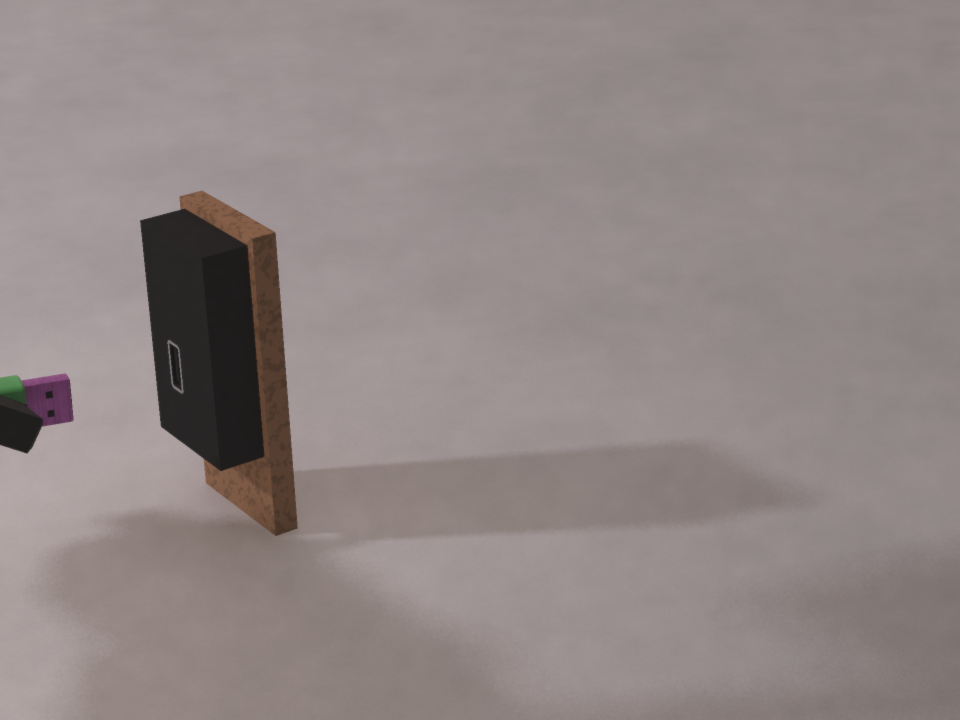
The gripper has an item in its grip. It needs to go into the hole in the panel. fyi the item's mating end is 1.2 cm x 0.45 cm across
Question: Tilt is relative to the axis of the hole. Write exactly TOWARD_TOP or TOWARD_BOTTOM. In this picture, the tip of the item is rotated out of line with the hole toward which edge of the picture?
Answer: TOWARD_BOTTOM
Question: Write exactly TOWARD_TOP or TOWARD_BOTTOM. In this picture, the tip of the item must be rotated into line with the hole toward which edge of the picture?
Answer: TOWARD_TOP
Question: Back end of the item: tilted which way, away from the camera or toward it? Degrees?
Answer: Away from the camera, 11.2°
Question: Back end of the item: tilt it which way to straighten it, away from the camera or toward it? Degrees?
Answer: Toward the camera, 11.2°
